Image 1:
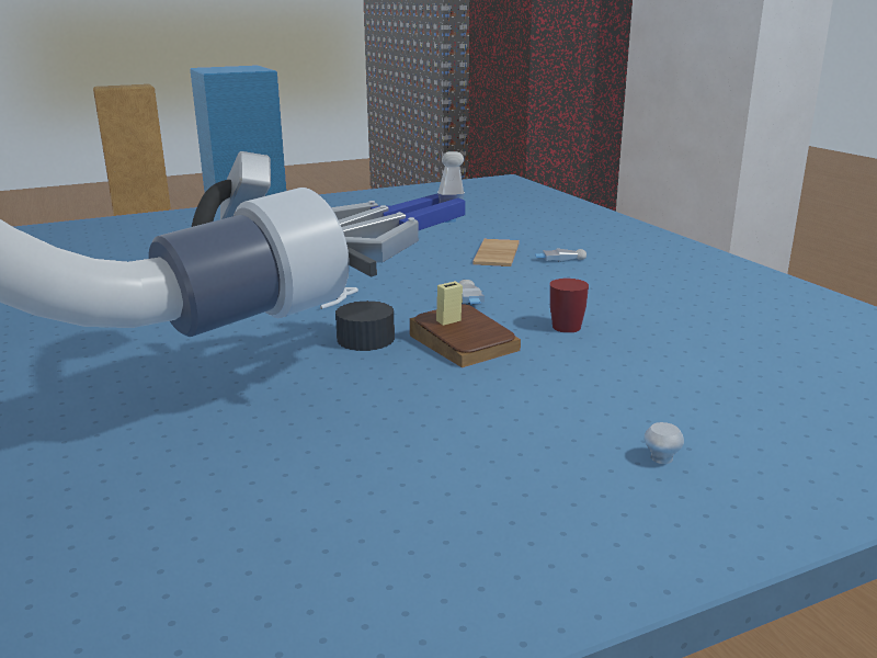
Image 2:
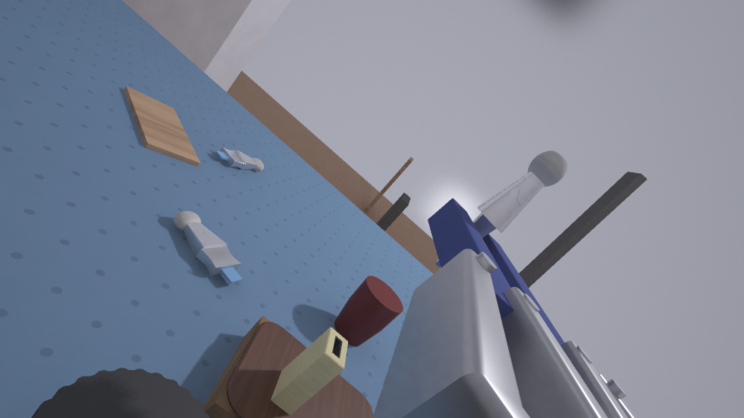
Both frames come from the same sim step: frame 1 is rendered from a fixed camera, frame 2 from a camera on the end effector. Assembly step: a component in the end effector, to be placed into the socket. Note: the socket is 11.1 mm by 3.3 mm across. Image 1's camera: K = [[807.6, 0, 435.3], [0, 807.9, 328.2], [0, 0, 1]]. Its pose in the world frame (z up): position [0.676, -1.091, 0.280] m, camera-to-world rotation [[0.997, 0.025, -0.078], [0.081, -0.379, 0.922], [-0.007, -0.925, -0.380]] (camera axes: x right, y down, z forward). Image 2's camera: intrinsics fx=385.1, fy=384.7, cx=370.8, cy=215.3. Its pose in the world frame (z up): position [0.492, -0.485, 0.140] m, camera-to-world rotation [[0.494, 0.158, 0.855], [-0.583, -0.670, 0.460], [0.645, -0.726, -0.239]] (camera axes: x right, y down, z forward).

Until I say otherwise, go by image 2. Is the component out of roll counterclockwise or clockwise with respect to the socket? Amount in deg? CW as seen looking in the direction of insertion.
Clockwise, 19°
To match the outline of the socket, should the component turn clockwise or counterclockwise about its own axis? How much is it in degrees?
Counterclockwise, 19°
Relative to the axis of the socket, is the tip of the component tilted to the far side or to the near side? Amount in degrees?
0°
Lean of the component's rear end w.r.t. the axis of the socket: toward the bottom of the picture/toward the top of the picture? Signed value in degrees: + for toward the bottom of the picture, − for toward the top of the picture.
0
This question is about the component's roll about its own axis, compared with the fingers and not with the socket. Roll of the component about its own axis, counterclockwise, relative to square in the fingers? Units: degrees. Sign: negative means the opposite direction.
-25
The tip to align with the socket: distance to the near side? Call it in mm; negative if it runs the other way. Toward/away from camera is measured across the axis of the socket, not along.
-3.3
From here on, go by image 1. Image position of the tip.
(449, 221)
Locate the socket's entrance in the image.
(450, 285)
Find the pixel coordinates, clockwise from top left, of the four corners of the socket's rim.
(443, 285), (454, 283), (456, 284), (445, 287)
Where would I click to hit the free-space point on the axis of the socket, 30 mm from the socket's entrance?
(451, 252)
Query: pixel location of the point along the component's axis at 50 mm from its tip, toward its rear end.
(452, 161)
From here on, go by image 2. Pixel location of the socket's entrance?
(337, 346)
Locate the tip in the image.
(438, 263)
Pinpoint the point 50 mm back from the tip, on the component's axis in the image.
(542, 172)
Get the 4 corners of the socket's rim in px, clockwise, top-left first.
(336, 336), (341, 341), (338, 357), (333, 352)
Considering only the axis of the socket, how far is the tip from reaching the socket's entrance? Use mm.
57.1 mm
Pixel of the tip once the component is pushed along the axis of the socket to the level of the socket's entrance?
(336, 351)
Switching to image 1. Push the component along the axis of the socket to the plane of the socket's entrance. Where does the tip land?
(446, 285)
